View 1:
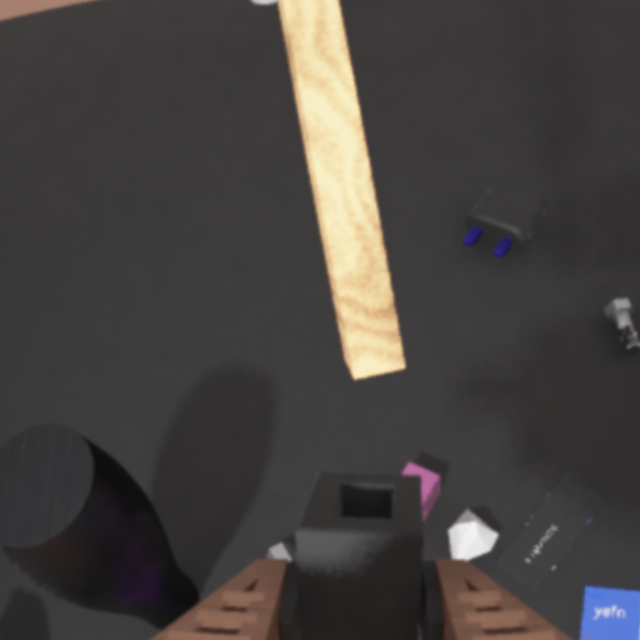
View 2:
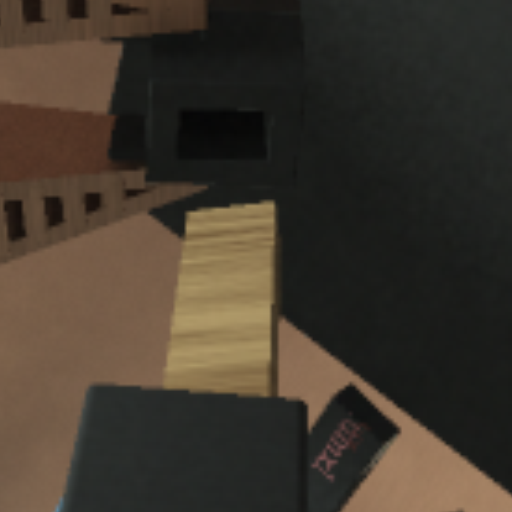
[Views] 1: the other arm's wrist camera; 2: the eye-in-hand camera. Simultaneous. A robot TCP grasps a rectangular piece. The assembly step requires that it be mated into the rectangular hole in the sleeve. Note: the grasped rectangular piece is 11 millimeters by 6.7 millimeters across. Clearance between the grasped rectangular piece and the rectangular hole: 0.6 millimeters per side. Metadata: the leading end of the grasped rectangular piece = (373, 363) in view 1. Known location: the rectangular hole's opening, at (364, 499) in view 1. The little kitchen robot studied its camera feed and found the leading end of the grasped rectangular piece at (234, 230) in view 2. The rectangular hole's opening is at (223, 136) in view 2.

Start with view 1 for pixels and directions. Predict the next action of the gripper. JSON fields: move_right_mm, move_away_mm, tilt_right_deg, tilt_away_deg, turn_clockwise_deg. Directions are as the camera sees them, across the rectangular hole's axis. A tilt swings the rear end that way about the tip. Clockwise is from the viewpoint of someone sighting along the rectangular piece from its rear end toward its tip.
{"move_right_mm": -1.1, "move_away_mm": -1.2, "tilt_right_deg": 11, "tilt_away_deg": 3, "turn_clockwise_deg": 11}
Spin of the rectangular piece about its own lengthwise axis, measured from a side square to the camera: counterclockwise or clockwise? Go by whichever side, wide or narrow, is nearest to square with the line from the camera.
counterclockwise
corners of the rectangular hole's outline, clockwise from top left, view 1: (341, 482), (393, 483), (391, 518), (332, 516)
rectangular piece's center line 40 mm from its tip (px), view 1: (319, 71)
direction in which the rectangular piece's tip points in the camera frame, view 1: [0.18, 0.96, 0.20]
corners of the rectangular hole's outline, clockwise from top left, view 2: (180, 109), (271, 112), (266, 162), (177, 159)
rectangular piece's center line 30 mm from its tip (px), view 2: (224, 352)
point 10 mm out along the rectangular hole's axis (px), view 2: (224, 179)
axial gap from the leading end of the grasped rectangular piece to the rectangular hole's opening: 2.0 cm
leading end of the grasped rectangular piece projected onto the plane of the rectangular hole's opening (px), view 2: (232, 142)
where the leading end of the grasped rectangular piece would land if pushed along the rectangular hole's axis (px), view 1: (372, 496)
